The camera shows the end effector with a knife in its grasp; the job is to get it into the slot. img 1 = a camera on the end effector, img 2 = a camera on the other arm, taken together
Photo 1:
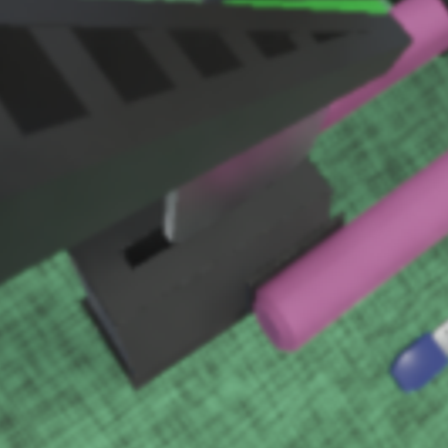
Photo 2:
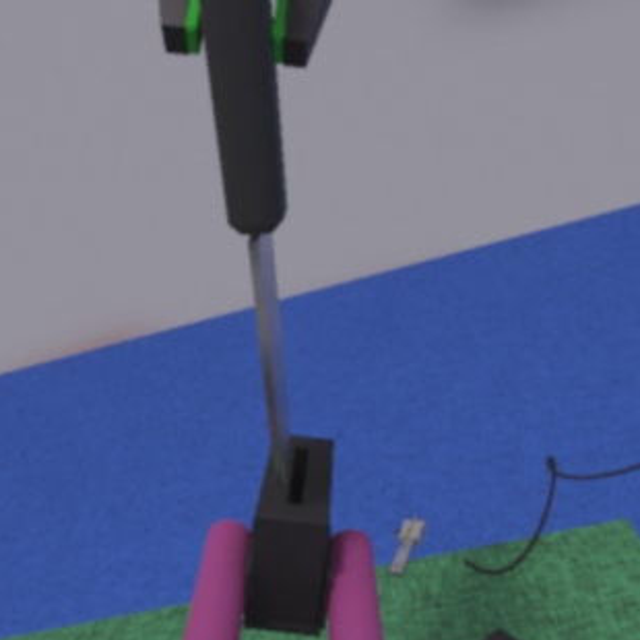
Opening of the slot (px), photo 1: (201, 214)
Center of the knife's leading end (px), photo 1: (235, 204)
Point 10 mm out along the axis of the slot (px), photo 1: (197, 191)
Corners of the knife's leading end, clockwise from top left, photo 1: (177, 238), (287, 167), (291, 171), (180, 243)
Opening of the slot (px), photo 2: (298, 472)
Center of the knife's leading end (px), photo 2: (284, 461)
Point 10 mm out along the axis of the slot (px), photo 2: (301, 439)
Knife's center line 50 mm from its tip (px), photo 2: (262, 252)
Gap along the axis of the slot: 5.8 mm
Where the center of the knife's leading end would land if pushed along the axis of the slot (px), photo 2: (282, 480)
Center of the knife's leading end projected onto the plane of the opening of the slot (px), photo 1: (236, 216)
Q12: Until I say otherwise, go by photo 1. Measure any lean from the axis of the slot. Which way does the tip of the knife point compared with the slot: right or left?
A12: Left
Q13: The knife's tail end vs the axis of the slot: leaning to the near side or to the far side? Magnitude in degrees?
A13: Near side, 7°
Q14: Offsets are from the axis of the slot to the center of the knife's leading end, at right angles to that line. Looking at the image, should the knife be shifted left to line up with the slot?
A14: Yes
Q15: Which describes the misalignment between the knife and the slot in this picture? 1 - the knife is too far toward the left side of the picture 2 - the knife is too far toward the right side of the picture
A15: 2
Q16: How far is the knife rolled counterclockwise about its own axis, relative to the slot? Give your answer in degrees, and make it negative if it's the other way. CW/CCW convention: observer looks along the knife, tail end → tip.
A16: 2
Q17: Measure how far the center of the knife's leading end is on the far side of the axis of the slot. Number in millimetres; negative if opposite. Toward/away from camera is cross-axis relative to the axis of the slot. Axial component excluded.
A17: -1.5
